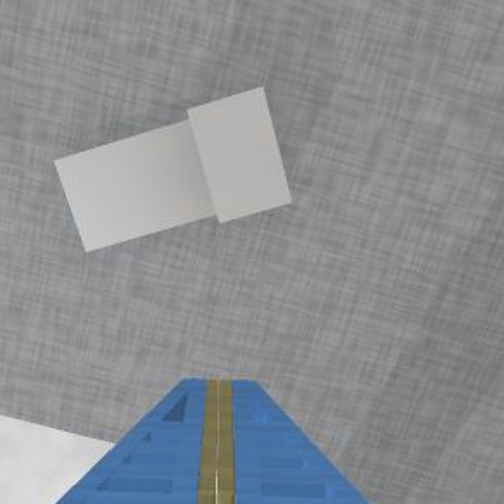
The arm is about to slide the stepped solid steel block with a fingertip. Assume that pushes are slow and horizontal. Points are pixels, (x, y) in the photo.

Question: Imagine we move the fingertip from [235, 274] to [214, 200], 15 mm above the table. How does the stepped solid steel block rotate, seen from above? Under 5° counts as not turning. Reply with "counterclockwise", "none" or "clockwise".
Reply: none
